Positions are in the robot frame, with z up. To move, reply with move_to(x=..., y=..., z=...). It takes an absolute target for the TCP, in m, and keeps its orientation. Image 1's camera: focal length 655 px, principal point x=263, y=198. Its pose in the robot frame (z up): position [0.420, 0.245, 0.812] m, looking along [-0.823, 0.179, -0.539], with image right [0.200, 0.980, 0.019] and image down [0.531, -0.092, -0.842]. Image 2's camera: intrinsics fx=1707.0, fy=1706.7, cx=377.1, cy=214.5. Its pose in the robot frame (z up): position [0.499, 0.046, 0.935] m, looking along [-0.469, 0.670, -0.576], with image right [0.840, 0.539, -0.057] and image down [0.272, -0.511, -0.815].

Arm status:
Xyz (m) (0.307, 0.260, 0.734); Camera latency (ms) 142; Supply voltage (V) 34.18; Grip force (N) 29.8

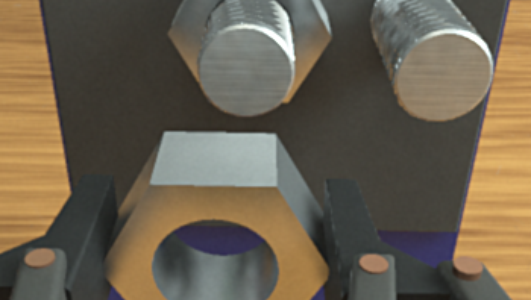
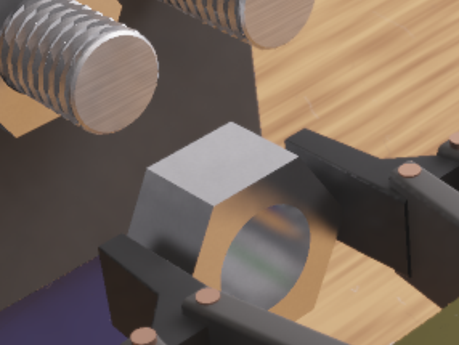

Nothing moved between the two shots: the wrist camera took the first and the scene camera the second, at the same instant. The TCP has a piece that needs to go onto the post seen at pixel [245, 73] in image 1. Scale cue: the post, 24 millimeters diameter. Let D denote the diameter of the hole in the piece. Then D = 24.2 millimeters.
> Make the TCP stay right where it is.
move_to(x=0.307, y=0.260, z=0.734)

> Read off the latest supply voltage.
34.18 V

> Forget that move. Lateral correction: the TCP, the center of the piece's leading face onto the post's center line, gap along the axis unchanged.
move_to(x=0.308, y=0.264, z=0.754)
